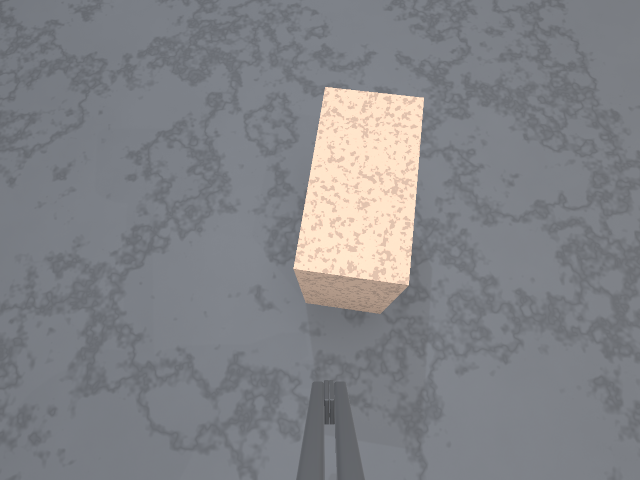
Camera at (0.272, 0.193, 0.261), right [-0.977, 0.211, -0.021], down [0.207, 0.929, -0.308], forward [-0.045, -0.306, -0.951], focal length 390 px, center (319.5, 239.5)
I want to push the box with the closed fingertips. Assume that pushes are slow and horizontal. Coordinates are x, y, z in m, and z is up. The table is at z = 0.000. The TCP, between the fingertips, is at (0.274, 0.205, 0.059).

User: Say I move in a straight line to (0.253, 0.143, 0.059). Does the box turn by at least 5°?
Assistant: No

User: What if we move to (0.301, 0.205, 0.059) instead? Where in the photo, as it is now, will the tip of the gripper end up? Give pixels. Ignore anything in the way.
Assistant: (273, 404)

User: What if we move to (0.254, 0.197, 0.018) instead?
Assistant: (359, 366)
